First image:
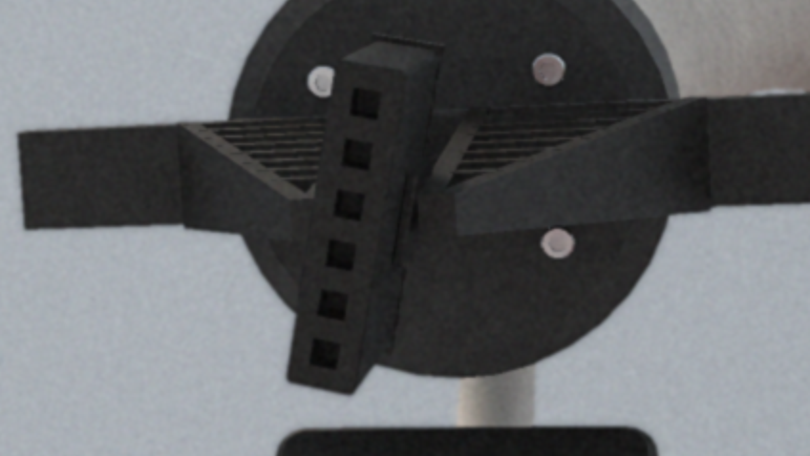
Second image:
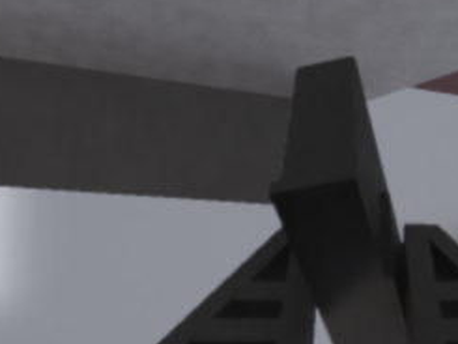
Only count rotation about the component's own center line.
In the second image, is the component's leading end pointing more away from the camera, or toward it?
away

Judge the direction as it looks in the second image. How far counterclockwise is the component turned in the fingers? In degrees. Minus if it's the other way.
13

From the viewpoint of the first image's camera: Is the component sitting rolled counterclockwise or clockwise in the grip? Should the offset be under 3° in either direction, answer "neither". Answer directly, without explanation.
clockwise
